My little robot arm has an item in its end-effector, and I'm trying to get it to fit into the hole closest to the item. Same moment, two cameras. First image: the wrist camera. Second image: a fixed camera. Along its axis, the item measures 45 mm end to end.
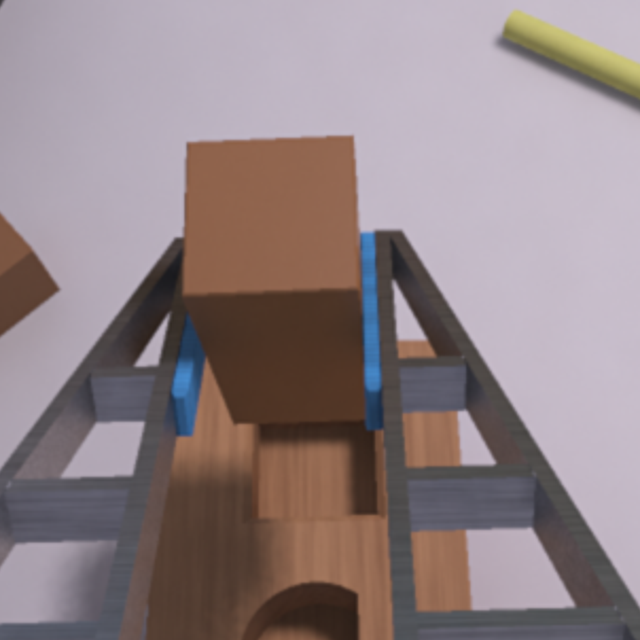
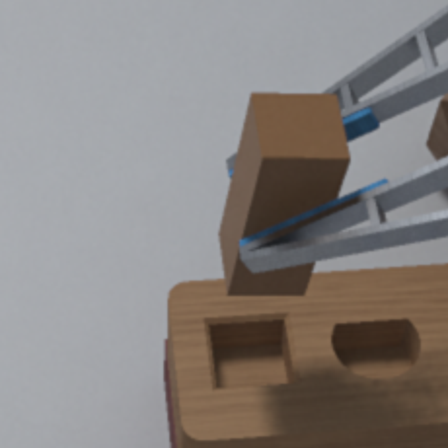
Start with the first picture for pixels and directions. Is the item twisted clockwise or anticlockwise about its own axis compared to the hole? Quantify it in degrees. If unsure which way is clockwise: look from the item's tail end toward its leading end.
0°
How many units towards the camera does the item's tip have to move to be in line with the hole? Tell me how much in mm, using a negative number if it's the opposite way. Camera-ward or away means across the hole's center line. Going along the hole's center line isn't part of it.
0.0
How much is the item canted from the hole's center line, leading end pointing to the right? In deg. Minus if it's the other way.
1
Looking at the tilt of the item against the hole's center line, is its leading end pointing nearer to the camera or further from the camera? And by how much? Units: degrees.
6° further
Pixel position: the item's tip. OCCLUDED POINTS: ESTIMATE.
[300, 359]
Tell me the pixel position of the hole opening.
[313, 454]
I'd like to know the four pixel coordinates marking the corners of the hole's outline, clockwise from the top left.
[252, 399], [373, 395], [377, 512], [250, 515]
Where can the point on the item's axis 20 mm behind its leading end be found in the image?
[288, 303]
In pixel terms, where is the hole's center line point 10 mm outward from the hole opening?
[310, 429]
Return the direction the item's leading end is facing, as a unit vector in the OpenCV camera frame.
[0.04, 0.42, 0.91]
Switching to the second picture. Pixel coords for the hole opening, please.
[251, 350]
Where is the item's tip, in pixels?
[260, 265]
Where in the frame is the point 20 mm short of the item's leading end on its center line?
[277, 207]
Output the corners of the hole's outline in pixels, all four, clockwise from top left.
[208, 321], [285, 316], [295, 380], [217, 386]
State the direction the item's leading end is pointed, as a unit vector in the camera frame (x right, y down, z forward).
[-0.11, 0.53, 0.84]
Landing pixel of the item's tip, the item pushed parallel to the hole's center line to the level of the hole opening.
[251, 350]
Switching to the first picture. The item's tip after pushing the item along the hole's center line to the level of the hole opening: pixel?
[314, 453]
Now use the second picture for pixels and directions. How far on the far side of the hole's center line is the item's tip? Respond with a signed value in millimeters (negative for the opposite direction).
0.1
